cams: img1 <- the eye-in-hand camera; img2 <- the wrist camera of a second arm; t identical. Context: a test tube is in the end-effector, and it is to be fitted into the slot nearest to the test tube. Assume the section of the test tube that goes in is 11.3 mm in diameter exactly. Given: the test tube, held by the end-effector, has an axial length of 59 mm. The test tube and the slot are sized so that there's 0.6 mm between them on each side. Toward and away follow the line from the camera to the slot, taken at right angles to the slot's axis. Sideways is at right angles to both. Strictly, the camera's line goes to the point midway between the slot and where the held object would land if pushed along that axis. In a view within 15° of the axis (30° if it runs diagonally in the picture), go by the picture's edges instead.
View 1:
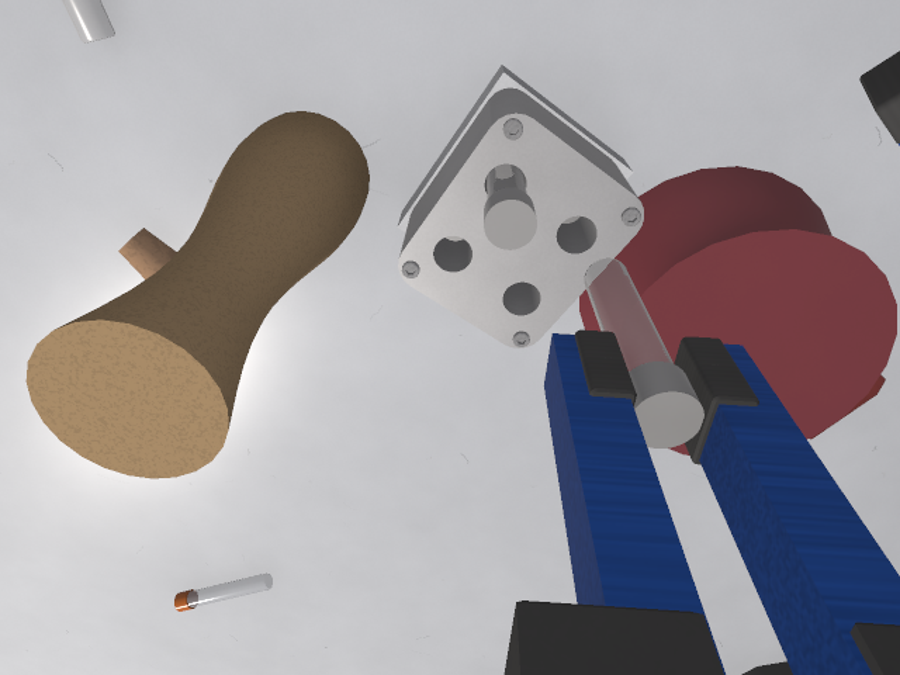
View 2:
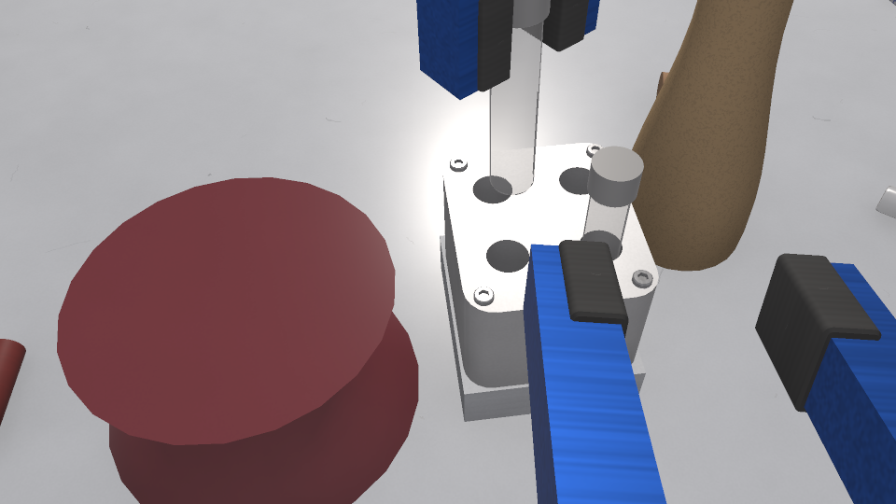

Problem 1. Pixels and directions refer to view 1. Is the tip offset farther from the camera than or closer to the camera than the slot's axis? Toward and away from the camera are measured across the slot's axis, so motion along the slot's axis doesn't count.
Closer
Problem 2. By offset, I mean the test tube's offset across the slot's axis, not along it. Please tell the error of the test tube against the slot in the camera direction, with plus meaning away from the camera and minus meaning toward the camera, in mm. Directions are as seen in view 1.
-0.9 mm
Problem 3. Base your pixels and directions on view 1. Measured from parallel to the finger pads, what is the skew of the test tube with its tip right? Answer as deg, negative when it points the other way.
-1
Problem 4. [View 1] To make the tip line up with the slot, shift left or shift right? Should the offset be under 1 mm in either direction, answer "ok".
Left
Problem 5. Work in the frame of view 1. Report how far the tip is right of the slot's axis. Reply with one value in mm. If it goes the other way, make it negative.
3.4
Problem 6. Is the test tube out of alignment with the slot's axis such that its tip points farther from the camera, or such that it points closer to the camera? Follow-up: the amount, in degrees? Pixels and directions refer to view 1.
1 deg closer
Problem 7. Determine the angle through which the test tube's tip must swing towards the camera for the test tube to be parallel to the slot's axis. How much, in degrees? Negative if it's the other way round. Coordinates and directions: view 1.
-1
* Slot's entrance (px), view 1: (576, 235)
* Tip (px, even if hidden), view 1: (605, 276)
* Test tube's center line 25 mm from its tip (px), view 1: (625, 325)
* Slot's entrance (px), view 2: (507, 255)
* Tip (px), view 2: (511, 181)
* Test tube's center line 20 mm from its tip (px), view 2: (513, 120)
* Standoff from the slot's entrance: 33.7 mm
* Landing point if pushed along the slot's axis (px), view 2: (506, 265)
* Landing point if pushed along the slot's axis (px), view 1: (586, 228)
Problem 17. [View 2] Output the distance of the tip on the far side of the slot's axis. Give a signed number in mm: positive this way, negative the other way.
-3.5
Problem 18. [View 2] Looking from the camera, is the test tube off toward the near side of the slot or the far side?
Near side
